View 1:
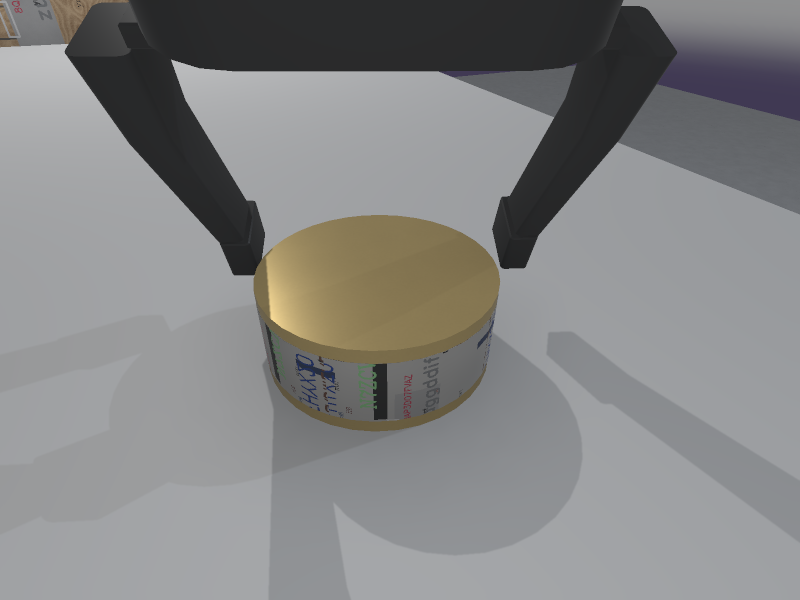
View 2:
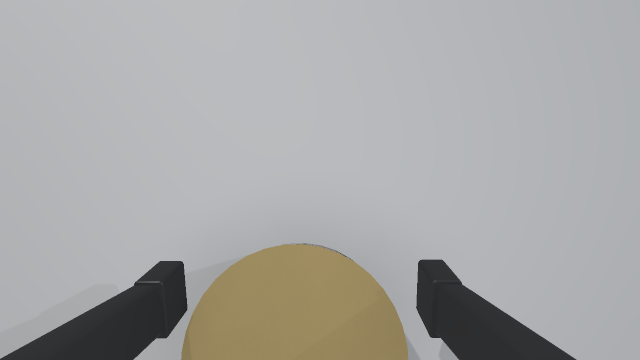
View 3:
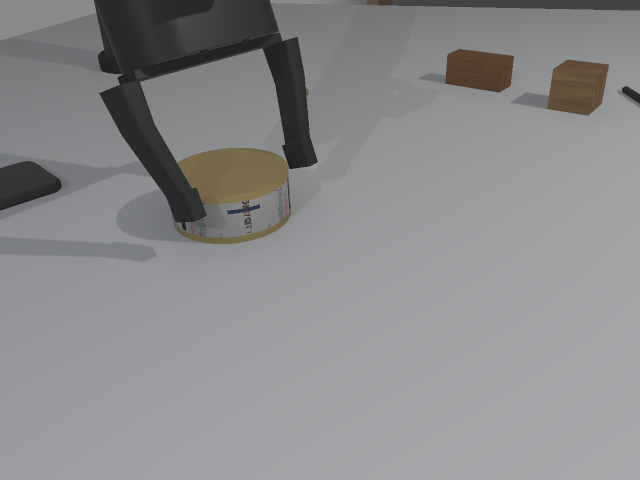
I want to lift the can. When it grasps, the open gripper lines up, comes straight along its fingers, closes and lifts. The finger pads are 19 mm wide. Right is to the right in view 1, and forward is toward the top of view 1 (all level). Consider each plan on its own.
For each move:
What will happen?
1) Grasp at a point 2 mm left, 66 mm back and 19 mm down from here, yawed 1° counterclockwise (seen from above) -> It slips out as the fingers close.
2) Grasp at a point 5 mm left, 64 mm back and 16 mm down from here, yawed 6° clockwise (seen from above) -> It slips out as the fingers close.
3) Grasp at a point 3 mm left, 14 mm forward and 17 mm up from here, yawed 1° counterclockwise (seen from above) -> The fingers miss it, and close on air.
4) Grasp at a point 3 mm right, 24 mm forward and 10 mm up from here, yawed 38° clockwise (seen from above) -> A finger hits the can on the way in.
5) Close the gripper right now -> It's held firmly, and lifts cleanly.
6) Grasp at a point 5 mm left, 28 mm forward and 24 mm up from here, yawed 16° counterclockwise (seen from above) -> The fingers miss it, and close on air.
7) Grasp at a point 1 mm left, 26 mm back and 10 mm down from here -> It's held firmly, and lifts cleanly.
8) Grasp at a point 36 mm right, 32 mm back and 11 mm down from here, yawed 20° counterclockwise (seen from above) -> A finger hits the can on the way in.
